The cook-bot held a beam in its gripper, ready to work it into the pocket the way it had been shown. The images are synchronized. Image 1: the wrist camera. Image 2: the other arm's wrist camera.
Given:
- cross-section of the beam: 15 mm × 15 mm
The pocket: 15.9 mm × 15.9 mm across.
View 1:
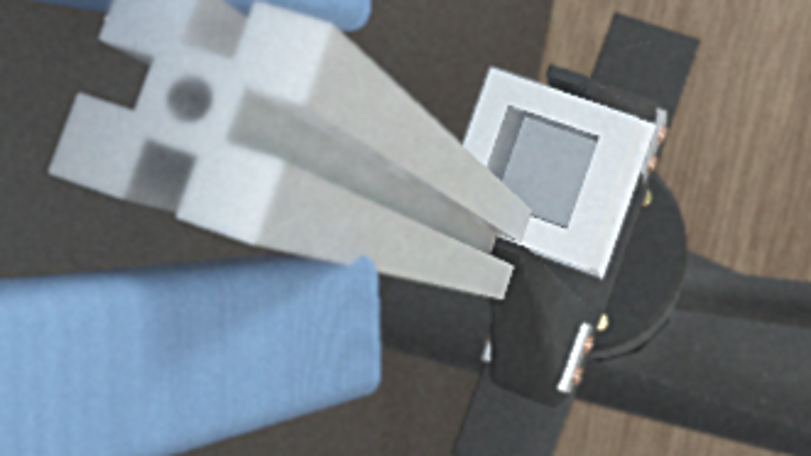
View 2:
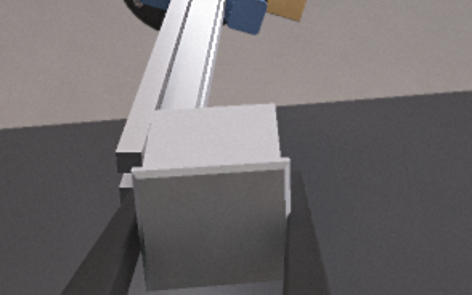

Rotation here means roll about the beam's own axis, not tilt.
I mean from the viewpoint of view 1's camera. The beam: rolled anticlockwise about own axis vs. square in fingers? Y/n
No

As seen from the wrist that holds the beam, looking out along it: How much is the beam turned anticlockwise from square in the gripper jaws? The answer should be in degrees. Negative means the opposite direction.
-19.9

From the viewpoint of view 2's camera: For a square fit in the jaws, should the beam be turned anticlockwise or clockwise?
Clockwise

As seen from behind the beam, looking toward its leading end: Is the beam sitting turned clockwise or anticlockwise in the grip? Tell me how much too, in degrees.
19.9 deg clockwise
